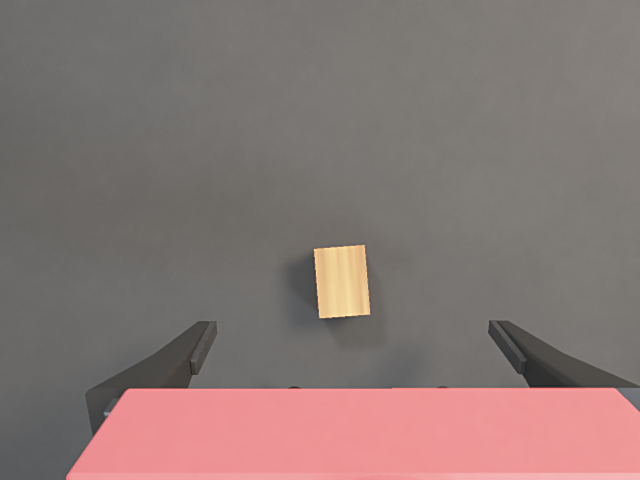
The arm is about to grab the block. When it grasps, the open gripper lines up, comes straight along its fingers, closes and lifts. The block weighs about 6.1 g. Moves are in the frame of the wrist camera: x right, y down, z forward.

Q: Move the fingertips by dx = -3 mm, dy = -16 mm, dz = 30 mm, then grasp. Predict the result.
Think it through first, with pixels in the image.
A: Open fingertips: (227, 275) and (454, 274)
Their height above the table: 5 mm
Way in: clear.
The fingers overlap it by 15 mm from their tips.
Width at the pads: 20 mm
Once gripped, the pads press on it head-on.
Weight: about 6.1 g
Center of mass: (341, 280)
The pads can hold that.
Answer: It's held firmly, and lifts cleanly.

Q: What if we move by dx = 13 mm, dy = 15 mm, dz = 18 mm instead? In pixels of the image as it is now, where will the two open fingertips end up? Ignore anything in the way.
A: (259, 355) and (503, 355)

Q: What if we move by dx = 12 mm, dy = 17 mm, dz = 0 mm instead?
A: (250, 373) and (521, 372)
